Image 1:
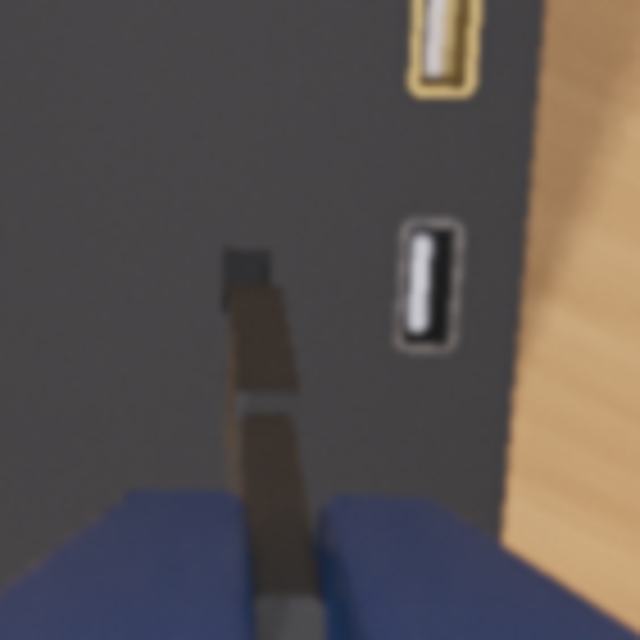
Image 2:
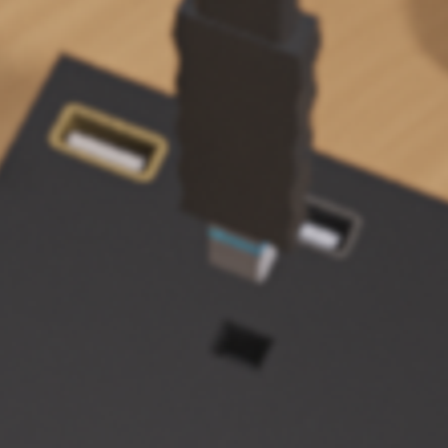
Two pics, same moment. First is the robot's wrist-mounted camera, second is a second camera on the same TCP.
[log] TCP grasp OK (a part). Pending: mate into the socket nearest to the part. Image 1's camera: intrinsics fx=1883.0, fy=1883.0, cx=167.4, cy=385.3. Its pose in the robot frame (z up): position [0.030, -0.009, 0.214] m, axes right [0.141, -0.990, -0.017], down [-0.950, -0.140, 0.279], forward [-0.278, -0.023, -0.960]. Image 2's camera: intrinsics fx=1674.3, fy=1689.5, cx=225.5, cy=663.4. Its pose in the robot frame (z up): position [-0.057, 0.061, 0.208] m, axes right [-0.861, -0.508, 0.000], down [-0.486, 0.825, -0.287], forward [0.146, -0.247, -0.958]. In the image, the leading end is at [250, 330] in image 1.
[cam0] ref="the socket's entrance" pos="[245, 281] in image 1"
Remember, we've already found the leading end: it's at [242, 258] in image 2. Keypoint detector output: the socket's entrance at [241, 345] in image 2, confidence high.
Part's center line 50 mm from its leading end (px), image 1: [269, 520]
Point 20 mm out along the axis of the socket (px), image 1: [250, 330]
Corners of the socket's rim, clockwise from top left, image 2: [223, 318], [274, 339], [258, 372], [207, 351]
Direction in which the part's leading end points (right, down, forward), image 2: [0.00, 0.29, 0.96]
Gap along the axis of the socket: 19.8 mm
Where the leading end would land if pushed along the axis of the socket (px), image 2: [241, 345]
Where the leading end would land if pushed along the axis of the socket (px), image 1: [245, 281]
